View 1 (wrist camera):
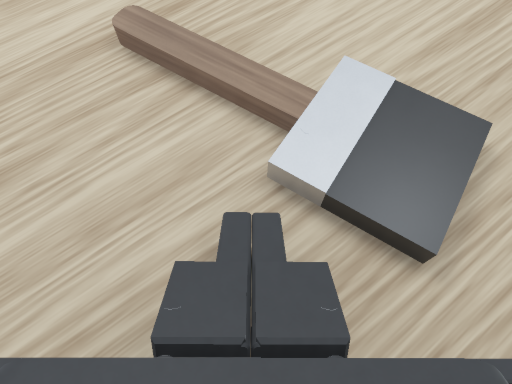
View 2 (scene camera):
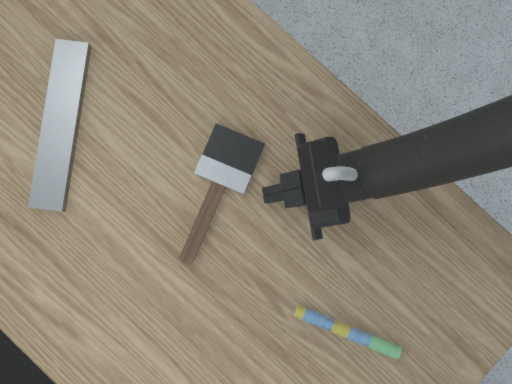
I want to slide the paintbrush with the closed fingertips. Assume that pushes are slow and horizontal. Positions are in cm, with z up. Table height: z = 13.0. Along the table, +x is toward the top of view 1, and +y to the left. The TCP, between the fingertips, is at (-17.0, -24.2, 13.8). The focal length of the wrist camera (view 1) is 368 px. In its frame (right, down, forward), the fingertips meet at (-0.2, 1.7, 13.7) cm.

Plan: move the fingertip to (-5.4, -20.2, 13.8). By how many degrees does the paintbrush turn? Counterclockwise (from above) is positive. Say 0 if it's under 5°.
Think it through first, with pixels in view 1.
The push goes from (251, 237) to (174, 21).
In view 1, it goes mostly up.
The center of mass is at (318, 119).
The push's line passes left of the center of mass.
Pushing up, left of the center of mass, turns it clockwise.
Answer: -14

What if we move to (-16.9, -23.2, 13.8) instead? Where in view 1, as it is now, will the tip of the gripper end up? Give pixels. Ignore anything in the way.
(224, 233)

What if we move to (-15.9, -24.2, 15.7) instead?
(251, 187)
